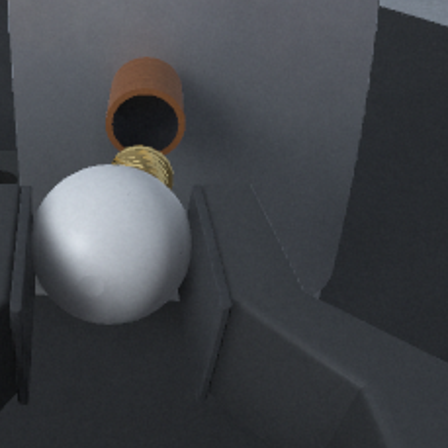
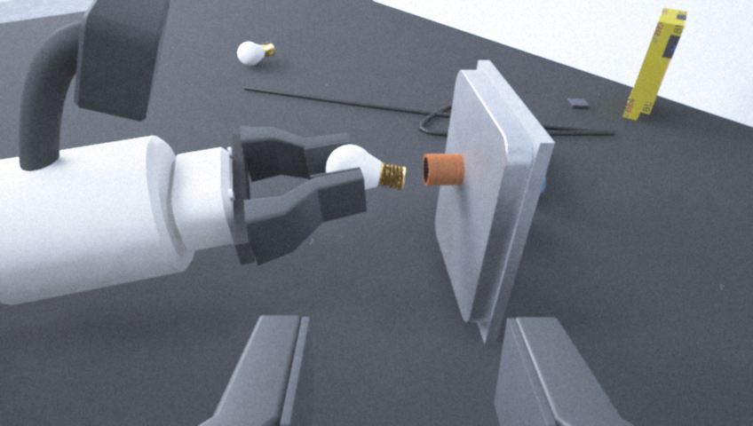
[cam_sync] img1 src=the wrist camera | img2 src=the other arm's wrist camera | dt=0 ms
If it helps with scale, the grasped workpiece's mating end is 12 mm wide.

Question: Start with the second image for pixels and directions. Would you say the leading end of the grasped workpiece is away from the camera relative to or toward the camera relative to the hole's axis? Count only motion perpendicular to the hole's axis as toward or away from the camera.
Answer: away
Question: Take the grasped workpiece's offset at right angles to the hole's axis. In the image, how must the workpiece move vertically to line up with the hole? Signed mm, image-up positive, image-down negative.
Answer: +4.0 mm
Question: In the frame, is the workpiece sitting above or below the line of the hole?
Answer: Below
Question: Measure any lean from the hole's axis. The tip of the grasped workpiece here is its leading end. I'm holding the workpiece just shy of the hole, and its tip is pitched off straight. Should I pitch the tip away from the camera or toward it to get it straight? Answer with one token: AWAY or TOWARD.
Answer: AWAY
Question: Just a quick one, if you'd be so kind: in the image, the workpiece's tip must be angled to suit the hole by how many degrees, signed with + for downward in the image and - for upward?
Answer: -11°
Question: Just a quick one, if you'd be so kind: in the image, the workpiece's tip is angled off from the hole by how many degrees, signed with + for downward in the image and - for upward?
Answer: +11°
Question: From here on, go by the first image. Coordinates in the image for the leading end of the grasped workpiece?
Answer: [141, 175]
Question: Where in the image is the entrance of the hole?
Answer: [145, 125]
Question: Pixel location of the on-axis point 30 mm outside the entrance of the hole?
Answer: [141, 214]
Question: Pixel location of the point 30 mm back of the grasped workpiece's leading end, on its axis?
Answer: [104, 258]
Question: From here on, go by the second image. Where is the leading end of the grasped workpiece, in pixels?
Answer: [403, 178]
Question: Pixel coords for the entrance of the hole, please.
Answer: [425, 170]
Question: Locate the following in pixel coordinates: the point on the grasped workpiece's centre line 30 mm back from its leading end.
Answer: [341, 167]
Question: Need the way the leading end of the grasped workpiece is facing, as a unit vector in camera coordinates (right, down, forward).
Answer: [0.98, 0.17, 0.08]
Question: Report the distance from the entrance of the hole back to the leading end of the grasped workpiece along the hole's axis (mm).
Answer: 10.4 mm
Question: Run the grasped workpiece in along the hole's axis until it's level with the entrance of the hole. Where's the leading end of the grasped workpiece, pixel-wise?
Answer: [424, 178]
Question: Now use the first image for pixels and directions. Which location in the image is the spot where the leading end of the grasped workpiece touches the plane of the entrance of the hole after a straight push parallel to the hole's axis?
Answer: [143, 148]
